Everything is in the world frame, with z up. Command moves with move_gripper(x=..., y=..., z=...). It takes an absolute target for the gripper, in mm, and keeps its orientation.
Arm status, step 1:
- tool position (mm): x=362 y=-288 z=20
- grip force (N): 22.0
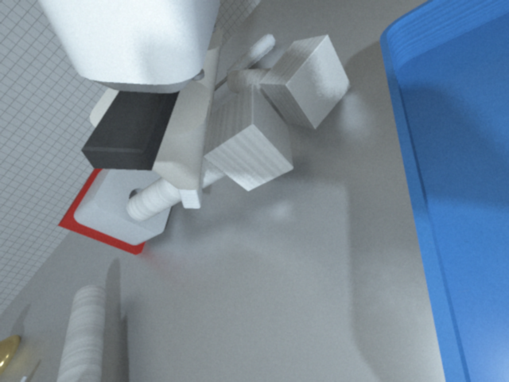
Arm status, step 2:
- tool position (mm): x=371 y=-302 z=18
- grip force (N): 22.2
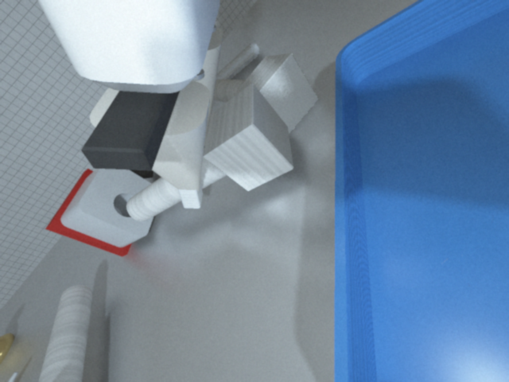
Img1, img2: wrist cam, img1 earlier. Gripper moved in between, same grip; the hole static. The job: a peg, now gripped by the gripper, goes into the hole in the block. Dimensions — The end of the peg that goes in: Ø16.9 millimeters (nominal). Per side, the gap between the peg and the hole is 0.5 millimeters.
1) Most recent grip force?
22.2 N
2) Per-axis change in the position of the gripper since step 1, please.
x=9 y=-14 z=-2
